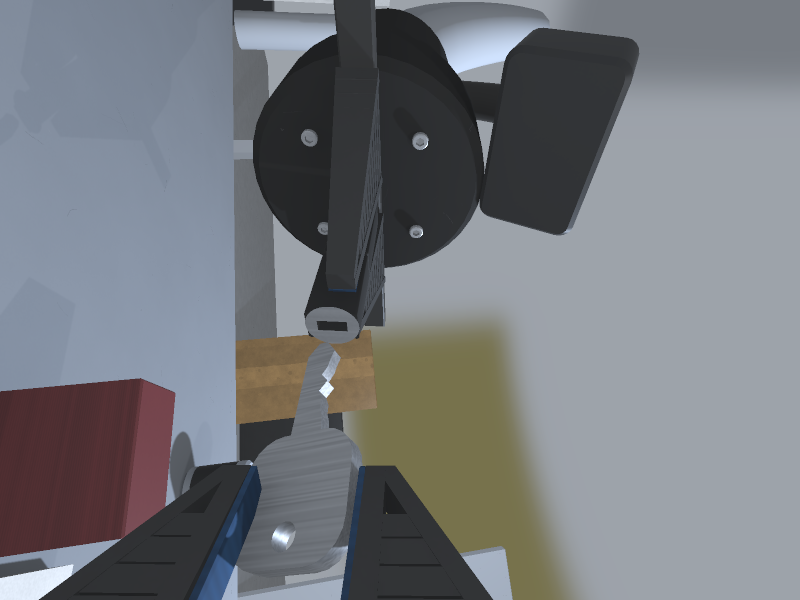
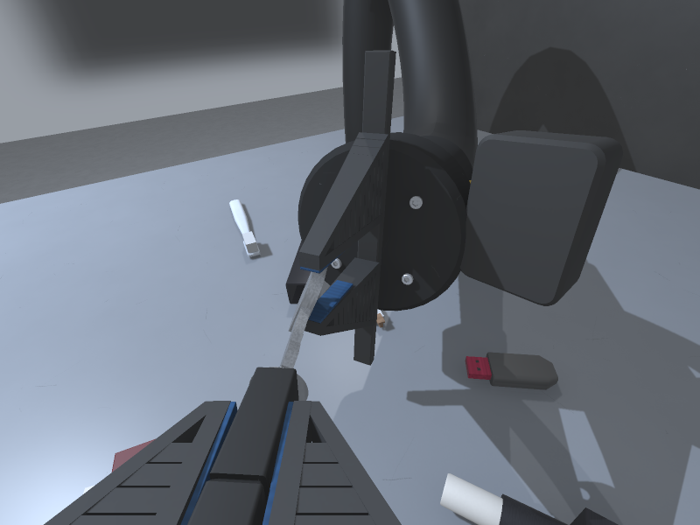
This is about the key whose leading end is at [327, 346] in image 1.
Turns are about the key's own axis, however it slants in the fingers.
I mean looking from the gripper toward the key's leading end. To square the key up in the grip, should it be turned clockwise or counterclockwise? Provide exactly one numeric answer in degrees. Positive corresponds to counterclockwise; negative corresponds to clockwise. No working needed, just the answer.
-22
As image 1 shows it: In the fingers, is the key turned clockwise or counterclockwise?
Counterclockwise
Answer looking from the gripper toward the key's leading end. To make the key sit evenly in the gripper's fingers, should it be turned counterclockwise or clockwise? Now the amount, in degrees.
Clockwise, 22°
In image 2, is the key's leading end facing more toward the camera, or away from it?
Toward
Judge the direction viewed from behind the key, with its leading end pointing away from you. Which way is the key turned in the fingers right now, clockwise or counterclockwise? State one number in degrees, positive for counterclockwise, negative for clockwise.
22
